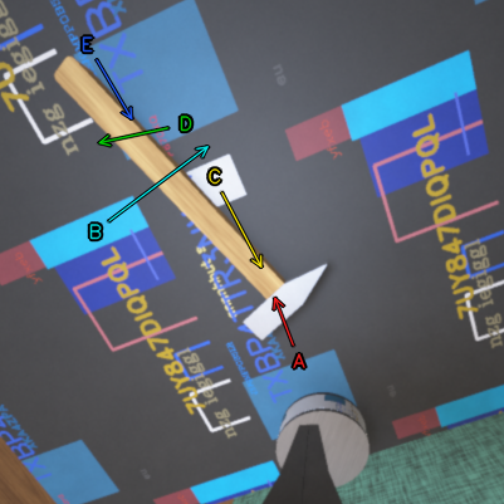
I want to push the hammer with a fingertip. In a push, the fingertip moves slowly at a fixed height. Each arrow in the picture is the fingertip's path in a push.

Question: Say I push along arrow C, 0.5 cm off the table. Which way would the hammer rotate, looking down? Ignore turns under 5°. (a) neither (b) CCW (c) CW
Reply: b
